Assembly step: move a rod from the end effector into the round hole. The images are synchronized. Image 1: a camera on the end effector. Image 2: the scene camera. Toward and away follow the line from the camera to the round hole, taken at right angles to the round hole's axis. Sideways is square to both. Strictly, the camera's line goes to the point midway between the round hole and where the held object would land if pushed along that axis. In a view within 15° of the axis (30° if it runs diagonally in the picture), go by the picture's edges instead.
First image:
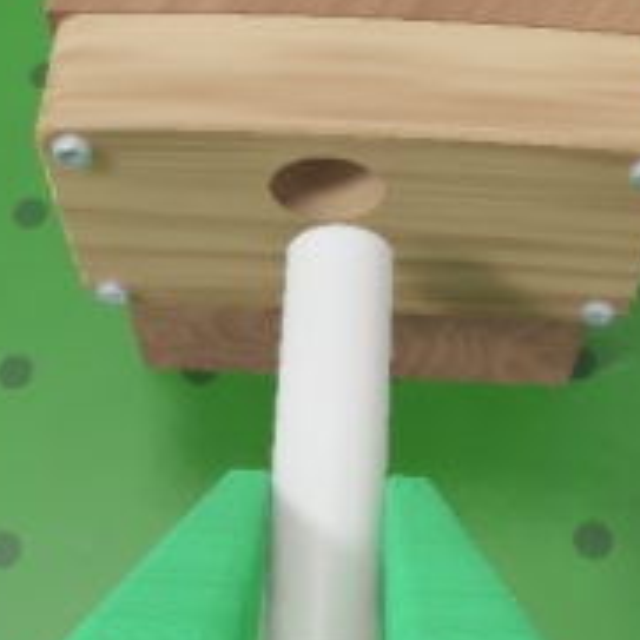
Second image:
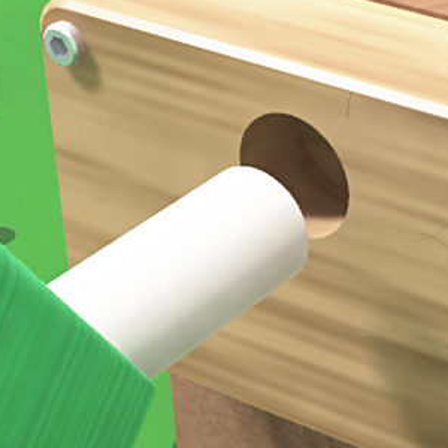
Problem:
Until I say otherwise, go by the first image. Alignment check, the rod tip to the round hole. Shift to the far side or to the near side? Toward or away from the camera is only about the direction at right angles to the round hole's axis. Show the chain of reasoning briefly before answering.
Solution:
The first image: tip at [341, 248], round hole at [326, 189]
The second image: tip at [263, 221], round hole at [293, 176]
Let g be the gap along the axis, d the offset away from the first image's camera, and s the offset to the right in the first image
s ≈ 2.5 mm
In the first image it looks 8.1 mm out along the axis: 0.84 g + 0.55 d = 8.1
In the second image it looks 2.4 mm across the axis (down is positive): 0.74 d + 0.68 s = 2.4
Solving: g = 9.0 mm, d = 0.9 mm
Answer: near side

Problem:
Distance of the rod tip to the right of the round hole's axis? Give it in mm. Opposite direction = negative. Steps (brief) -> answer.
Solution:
Tip at [341, 248], round hole at [326, 189]
Gap along the axis ≈ 9.0 mm
Pushed straight in, it lands at [343, 194]
Its miss has a component of 17.5 px right
Scale that way ≈ 7.07 px/mm
Offset = 17.5 / 7.07 = 2.5 mm
Answer: +2.5

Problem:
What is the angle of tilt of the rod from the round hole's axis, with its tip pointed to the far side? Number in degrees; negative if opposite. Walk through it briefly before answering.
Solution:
Tip at [341, 248]
50 mm back along its center line: [323, 597]
If it were straight, that would be at [323, 597]
The difference has a component of 0.0 px to the near side
At about 2.19 px/mm, that's 0.0 / 2.19 = 0.0 mm
Its rear end leans asin(0.0 / 50) = 0° that way
Answer: 0

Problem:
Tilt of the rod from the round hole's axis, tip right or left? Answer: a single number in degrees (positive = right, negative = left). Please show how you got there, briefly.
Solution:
Tip at [341, 248]
50 mm back along its center line: [323, 597]
If it were straight, that would be at [323, 597]
The difference has a component of 0.0 px left
At about 8.05 px/mm, that's 0.0 / 8.05 = 0.0 mm
Its rear end leans asin(0.0 / 50) = 0° that way
Answer: 0
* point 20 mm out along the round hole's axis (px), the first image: [319, 314]
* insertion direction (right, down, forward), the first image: [0.04, -0.93, 0.36]
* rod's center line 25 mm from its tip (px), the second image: [121, 318]
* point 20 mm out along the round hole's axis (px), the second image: [186, 248]
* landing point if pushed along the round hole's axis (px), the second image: [310, 189]
